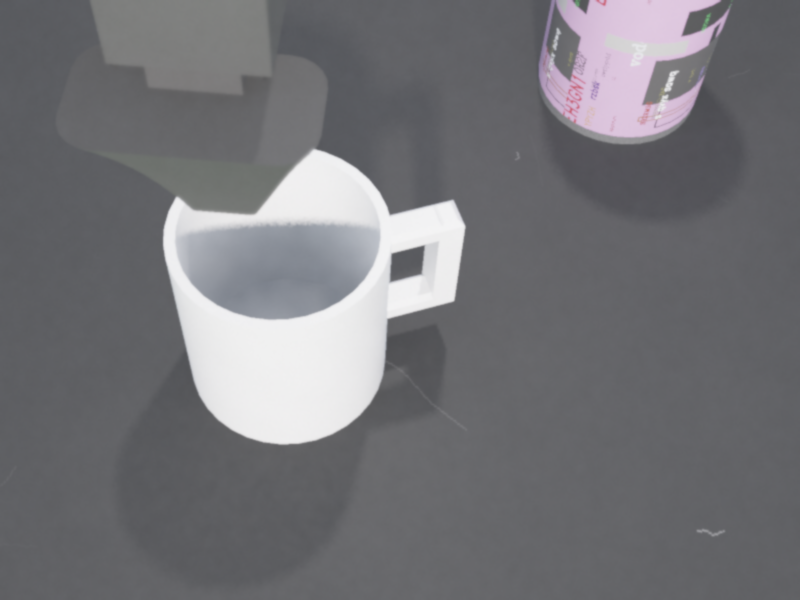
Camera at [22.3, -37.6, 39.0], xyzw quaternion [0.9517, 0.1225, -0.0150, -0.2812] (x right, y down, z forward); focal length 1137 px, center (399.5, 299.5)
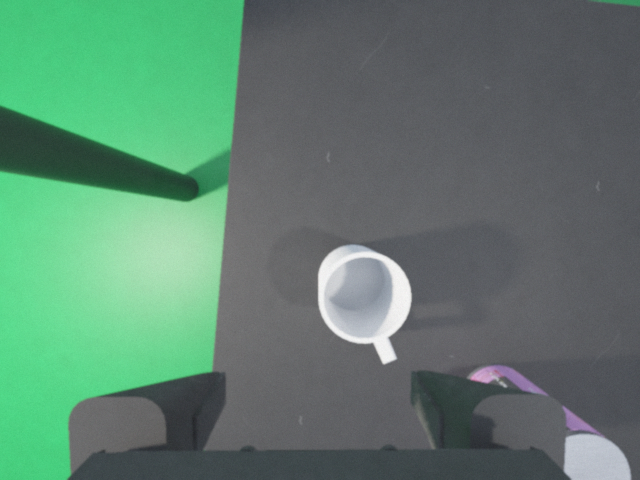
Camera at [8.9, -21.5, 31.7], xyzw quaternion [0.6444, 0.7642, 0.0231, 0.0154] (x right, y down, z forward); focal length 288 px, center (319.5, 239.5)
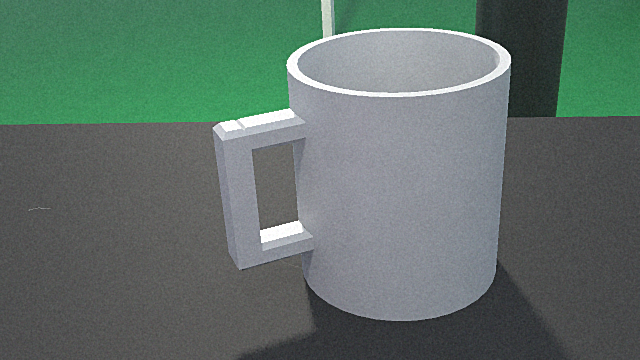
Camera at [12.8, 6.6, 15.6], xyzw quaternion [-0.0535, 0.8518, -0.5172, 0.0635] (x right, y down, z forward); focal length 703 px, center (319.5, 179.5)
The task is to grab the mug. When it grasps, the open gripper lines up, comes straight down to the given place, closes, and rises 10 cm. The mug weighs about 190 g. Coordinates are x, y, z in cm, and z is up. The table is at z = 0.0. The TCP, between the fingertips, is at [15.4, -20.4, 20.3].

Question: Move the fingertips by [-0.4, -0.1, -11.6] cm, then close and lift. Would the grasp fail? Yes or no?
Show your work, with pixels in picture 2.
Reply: Open fingertips: [272, 301] and [364, 301]
Their height above the table: 8.6 cm
Way in: clear.
Between the pads: nothing. They close 0.4 cm short of it.
Answer: Yes

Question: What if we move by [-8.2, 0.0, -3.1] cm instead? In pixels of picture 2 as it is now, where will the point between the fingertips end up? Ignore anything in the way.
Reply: [346, 195]

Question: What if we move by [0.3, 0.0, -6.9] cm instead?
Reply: [317, 330]

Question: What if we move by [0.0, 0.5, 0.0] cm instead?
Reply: [331, 389]

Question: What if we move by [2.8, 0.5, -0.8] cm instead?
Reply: [319, 438]
